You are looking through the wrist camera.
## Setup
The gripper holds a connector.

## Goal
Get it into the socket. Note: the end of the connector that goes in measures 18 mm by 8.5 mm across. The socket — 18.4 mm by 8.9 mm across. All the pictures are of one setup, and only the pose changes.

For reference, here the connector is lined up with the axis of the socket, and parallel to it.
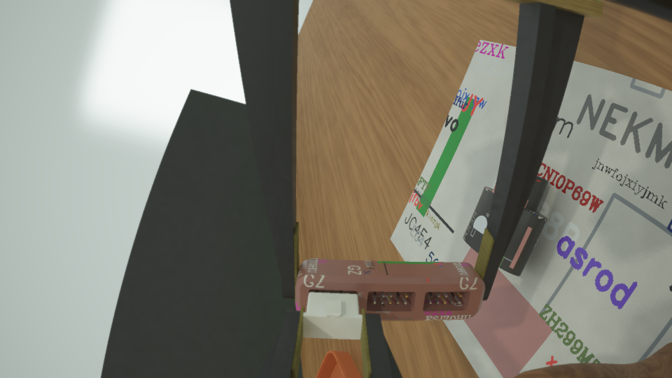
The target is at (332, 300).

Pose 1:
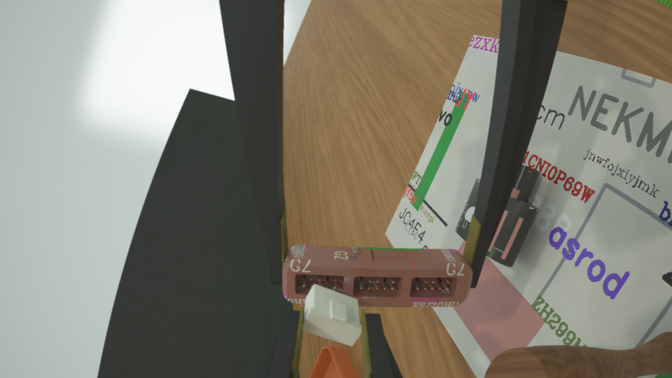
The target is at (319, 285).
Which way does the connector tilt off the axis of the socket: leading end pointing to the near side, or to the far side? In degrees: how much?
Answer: Near side, 7.3 degrees
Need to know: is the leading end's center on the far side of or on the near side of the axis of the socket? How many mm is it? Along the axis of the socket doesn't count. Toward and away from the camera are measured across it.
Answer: Far side, 3.2 mm

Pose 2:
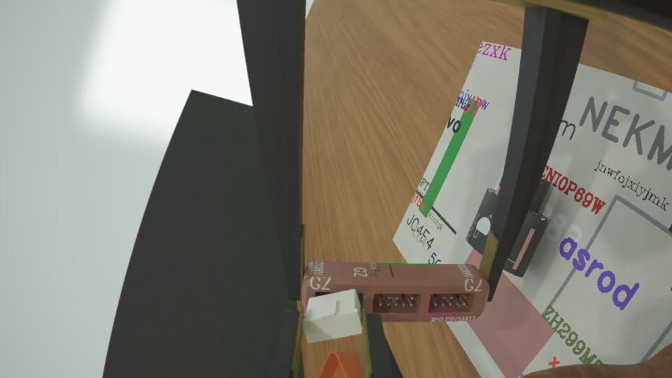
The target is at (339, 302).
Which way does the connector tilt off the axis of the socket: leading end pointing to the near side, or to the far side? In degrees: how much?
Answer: Far side, 0.3 degrees
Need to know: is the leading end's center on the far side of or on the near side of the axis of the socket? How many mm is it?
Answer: Near side, 1.0 mm

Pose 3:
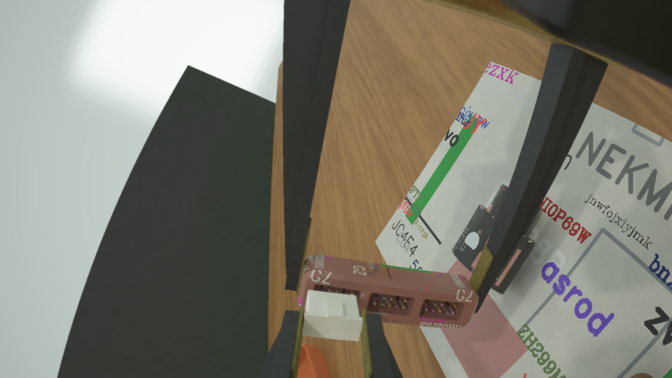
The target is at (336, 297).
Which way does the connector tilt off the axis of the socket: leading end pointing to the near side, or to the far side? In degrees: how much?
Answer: Near side, 1.0 degrees
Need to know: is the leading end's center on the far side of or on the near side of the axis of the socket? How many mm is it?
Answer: Near side, 1.7 mm

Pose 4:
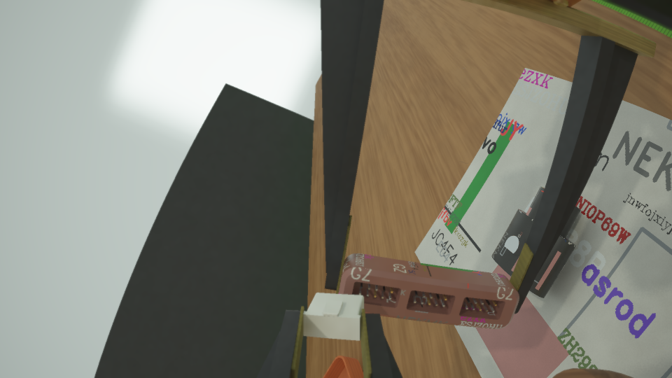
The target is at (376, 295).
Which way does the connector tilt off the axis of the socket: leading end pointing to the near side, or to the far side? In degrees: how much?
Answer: Near side, 0.6 degrees
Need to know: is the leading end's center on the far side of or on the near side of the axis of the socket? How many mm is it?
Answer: Far side, 1.0 mm

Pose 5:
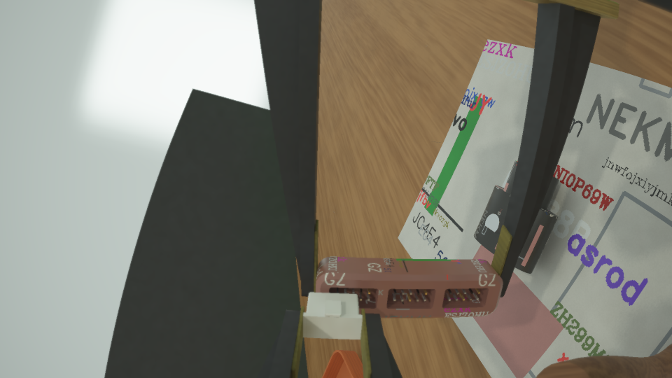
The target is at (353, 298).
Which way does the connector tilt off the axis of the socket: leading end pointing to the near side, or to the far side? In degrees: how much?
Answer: 0.0 degrees
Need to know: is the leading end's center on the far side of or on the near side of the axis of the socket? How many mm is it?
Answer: Far side, 0.8 mm

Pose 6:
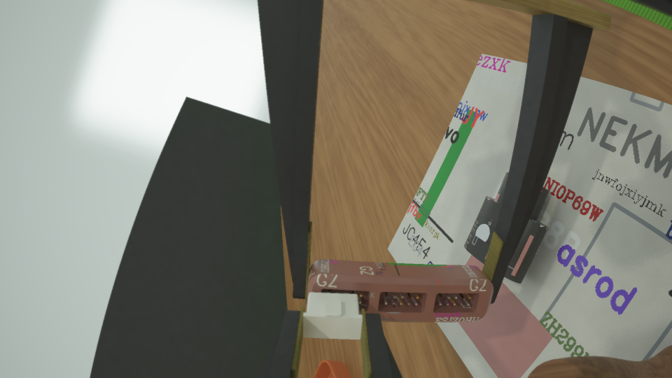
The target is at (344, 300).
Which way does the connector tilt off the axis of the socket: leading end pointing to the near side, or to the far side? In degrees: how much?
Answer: Near side, 2.1 degrees

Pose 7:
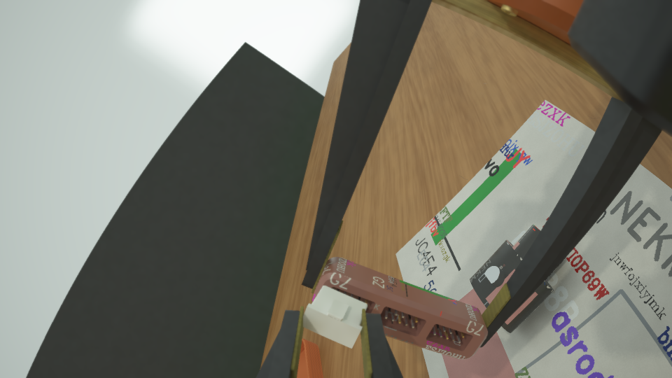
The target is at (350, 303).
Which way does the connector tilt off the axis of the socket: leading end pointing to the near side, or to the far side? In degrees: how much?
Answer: Near side, 1.5 degrees
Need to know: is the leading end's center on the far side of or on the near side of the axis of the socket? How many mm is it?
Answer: Near side, 3.4 mm
